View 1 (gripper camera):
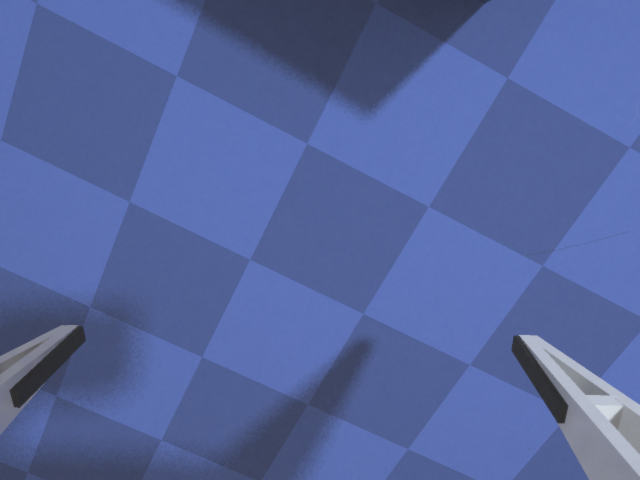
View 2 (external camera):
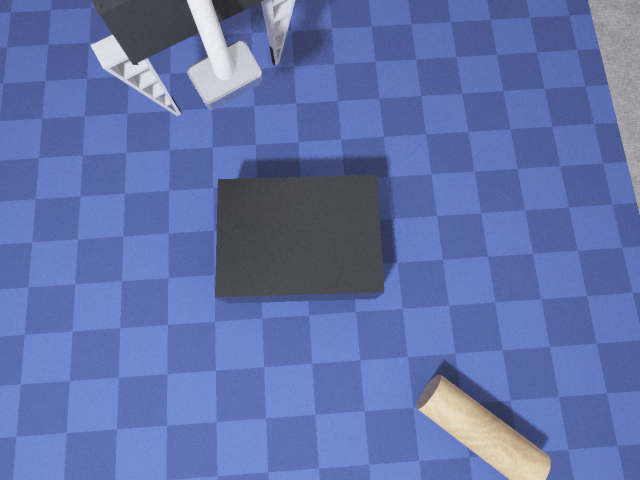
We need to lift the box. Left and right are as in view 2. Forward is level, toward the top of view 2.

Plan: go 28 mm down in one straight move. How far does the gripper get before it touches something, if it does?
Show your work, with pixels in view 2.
Path of the gripper's tip: [227, 87] to [233, 102]
Height above the table: 60 mm to 32 mm
Nothing is in the way.
Answer: All the way
